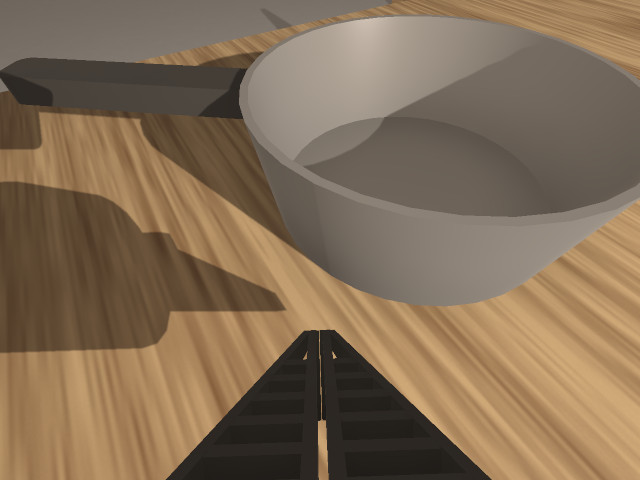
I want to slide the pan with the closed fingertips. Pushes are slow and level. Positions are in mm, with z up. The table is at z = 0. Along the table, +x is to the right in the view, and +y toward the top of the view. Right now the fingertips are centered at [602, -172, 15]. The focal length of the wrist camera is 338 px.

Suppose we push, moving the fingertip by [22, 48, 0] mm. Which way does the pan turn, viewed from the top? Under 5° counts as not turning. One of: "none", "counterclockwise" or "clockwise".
none

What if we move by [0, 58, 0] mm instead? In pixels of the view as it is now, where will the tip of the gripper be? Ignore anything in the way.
[319, 218]

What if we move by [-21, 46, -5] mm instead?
[272, 245]

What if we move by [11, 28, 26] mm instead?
[348, 228]

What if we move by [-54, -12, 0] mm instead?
[158, 371]

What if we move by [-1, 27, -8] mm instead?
[317, 284]

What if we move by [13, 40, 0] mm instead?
[349, 248]
